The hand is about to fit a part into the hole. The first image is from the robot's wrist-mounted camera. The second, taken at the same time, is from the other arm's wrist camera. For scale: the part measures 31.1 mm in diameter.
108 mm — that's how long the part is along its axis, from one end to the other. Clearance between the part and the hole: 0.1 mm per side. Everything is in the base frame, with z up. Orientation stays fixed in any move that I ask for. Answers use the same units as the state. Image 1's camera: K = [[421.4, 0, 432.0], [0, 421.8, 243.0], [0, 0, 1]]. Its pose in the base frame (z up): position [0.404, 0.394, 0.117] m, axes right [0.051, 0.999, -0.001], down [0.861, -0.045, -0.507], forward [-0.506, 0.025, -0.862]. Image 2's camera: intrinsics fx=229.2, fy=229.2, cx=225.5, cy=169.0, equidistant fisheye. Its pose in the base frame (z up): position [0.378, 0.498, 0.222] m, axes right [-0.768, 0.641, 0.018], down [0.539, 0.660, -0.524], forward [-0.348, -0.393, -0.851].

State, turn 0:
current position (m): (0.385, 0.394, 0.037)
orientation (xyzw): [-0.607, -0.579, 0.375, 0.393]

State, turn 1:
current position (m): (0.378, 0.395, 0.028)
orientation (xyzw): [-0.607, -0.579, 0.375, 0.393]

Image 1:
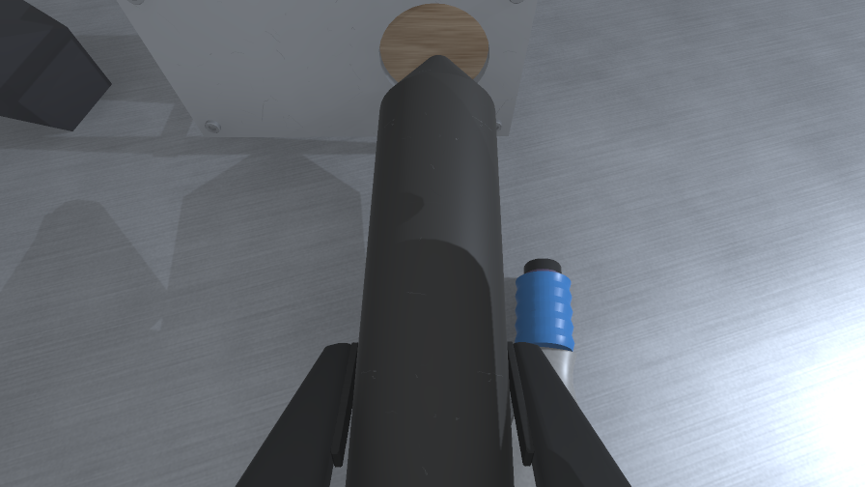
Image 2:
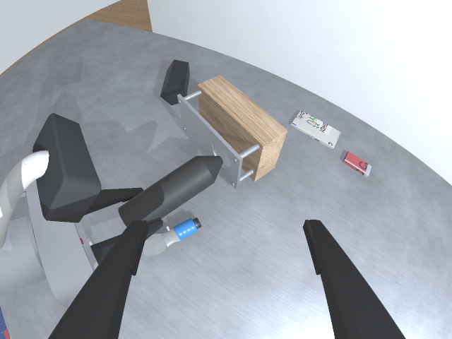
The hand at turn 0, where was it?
(0.385, 0.394, 0.037)
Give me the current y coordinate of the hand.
0.395 m
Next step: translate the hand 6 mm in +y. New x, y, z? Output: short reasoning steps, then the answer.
Now at (0.378, 0.395, 0.028)
Move by (0.000, 0.006, 0.000)
x: 0.378 + 0.000 = 0.378
y: 0.395 + 0.006 = 0.401
z: 0.028 + 0.000 = 0.028
Final answer: (0.378, 0.401, 0.028)
